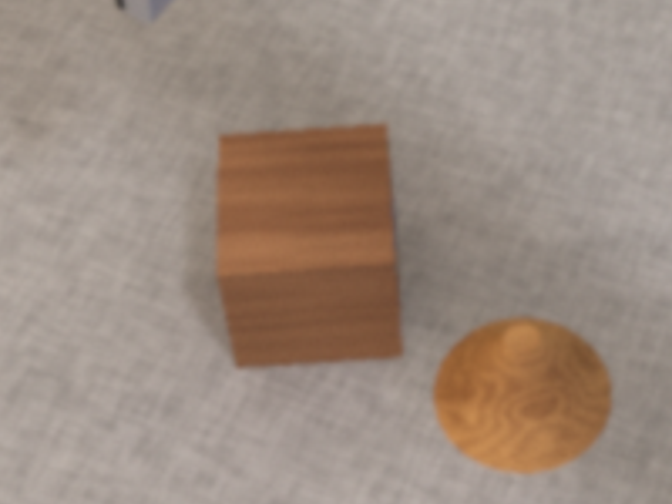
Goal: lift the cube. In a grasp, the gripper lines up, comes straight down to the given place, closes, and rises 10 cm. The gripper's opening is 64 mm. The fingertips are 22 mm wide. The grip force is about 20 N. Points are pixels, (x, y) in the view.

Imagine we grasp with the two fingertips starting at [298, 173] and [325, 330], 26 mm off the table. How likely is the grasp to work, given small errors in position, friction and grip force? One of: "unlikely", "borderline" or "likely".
likely
